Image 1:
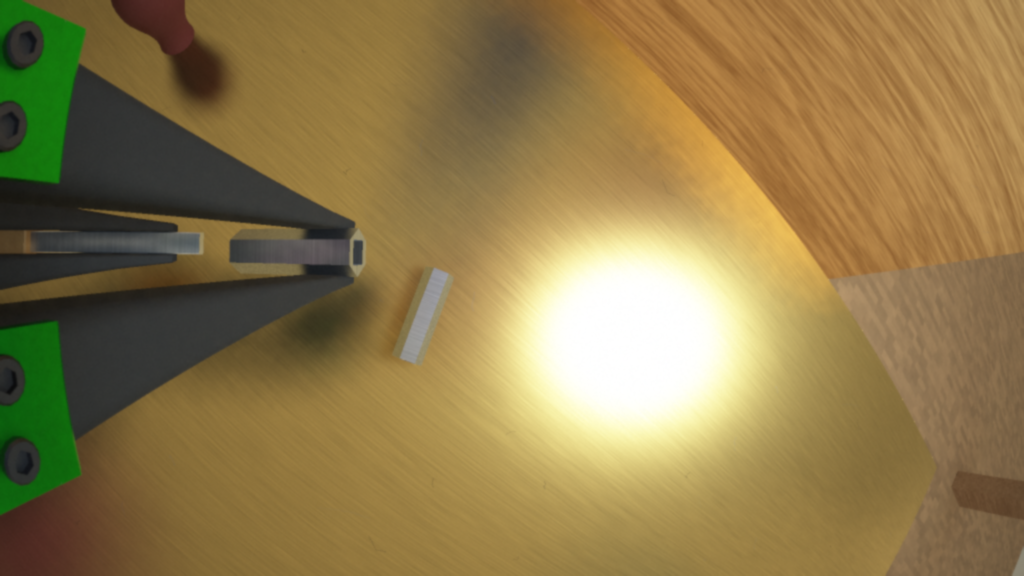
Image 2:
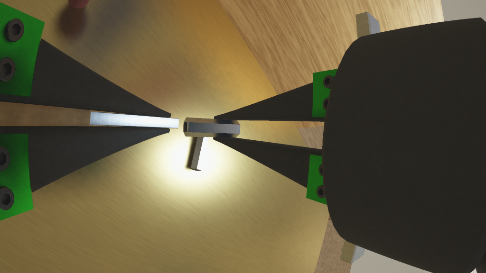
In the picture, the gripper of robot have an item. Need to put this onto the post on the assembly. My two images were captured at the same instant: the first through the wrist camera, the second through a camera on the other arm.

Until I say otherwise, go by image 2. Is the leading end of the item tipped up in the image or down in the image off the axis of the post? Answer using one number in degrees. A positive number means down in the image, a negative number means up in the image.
1
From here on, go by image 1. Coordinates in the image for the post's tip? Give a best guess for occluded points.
[201, 243]
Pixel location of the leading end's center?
[239, 251]
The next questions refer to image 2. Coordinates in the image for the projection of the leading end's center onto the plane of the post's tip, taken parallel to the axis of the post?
[172, 126]
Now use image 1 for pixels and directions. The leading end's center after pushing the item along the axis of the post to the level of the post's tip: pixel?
[202, 250]
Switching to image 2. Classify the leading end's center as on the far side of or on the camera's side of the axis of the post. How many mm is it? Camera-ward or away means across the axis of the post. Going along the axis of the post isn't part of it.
2 mm to the far side
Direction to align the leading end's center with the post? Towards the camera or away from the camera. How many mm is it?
2 mm towards
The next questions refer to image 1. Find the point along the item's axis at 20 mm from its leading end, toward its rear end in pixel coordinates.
[295, 251]
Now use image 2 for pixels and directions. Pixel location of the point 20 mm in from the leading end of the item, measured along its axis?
[212, 127]
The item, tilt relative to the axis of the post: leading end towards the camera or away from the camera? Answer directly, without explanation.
away
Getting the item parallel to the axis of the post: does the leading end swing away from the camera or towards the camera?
towards
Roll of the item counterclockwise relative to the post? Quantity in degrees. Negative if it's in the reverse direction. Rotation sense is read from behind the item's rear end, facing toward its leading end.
-1
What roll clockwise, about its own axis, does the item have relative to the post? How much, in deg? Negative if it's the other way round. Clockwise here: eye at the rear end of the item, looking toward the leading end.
1
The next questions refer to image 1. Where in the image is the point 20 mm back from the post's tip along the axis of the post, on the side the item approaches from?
[265, 245]
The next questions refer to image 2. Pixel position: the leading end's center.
[185, 126]
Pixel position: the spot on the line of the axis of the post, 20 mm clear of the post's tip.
[195, 124]
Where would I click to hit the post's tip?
[175, 123]
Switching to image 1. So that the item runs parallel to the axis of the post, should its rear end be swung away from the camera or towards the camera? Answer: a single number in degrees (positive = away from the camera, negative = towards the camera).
30
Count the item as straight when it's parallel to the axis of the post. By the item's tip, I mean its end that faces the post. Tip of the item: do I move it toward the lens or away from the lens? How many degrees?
Toward the lens, 30°
